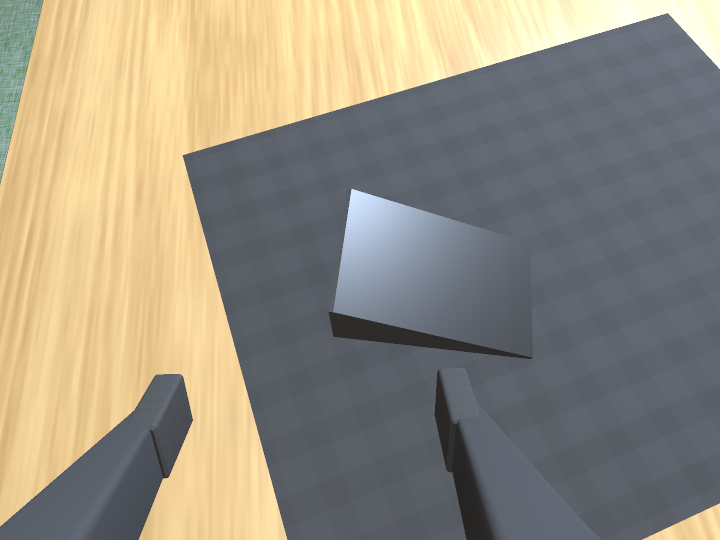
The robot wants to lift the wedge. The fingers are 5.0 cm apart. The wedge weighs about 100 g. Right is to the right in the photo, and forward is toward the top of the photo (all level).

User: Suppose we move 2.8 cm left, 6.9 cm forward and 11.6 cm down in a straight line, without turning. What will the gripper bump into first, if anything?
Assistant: The wedge
